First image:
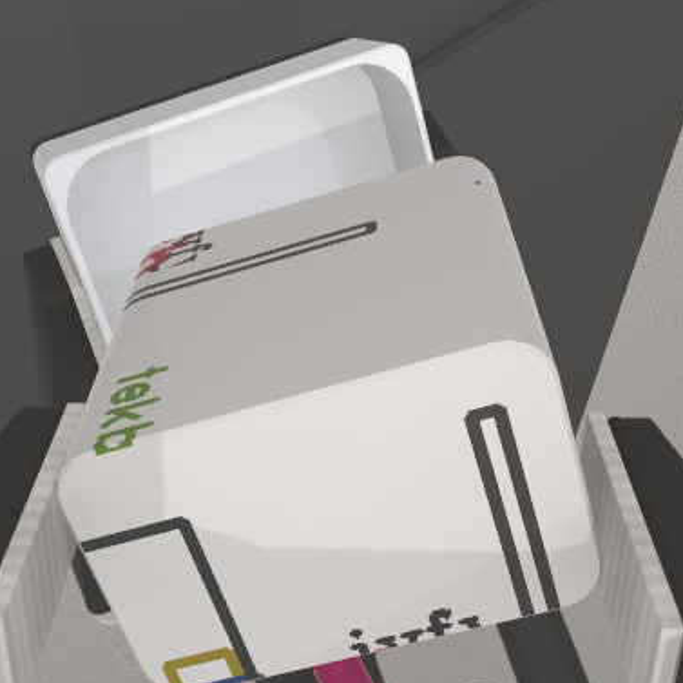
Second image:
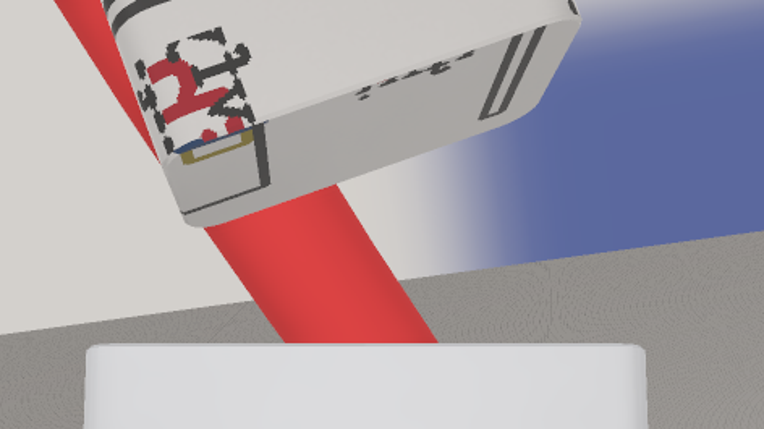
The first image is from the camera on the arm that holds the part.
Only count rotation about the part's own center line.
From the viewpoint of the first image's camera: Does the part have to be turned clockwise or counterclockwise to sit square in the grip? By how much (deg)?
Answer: 18.1 deg clockwise
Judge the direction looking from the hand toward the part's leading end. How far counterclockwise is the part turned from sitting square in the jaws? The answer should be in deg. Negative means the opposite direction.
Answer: 18.1
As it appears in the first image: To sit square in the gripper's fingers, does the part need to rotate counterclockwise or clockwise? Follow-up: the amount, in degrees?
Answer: 18.1 deg clockwise
